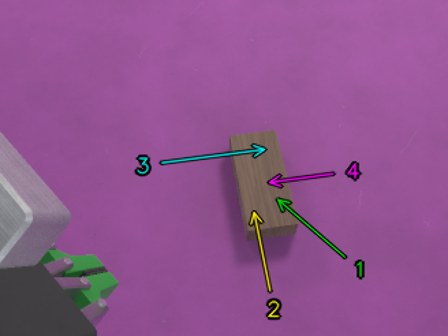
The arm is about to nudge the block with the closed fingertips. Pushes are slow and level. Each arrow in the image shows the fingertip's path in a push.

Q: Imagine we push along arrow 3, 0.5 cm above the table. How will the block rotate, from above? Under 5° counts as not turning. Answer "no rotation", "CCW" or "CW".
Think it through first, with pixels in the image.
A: The push goes from [161, 162] to [264, 149].
In the image, it goes mostly right.
The center of mass is at [261, 183].
The push's line passes above the center of mass.
Pushing right, above the center of mass, turns it clockwise.
Answer: CW
